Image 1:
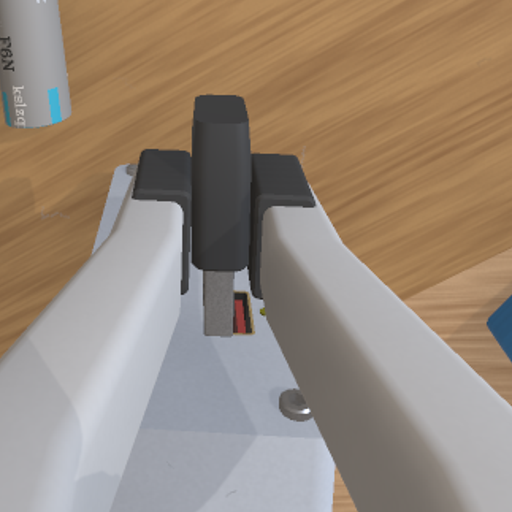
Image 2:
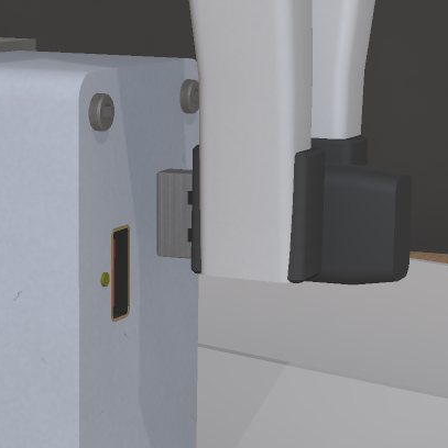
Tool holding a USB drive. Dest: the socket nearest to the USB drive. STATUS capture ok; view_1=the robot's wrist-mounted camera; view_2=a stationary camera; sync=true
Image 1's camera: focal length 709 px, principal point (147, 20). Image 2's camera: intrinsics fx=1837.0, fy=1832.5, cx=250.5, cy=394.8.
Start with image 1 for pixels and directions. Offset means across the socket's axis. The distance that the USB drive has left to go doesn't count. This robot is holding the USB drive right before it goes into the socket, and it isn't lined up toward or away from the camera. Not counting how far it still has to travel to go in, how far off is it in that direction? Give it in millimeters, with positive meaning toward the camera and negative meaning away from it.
+8.8 mm
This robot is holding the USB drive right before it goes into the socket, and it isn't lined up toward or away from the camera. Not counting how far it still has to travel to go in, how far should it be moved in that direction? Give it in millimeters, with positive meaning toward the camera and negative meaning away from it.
-8.8 mm
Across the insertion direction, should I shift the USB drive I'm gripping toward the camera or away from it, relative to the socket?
I should shift it away from the camera.
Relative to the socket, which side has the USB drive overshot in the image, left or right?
Left
